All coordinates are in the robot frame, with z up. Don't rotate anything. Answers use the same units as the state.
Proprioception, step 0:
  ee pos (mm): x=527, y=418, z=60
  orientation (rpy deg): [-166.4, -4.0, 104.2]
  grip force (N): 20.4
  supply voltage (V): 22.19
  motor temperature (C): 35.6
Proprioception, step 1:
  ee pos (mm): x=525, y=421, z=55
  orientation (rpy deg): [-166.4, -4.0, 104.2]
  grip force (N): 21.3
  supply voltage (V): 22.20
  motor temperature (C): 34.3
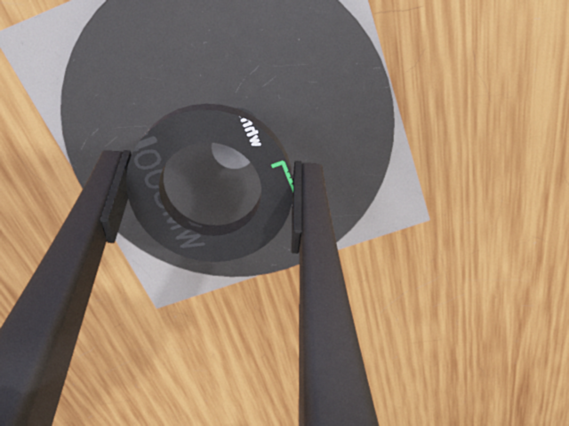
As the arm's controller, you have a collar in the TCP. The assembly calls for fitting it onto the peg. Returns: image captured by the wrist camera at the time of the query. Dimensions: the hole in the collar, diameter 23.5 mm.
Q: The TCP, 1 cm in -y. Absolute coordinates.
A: x=525, y=411, z=55

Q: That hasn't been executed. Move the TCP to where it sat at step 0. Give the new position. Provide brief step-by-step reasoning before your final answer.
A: Now at x=525, y=421, z=55
Move by x=2, y=-3, z=5
x: 525 + 2 = 527
y: 421 - 3 = 418
z: 55 + 5 = 60
Answer: x=527, y=418, z=60
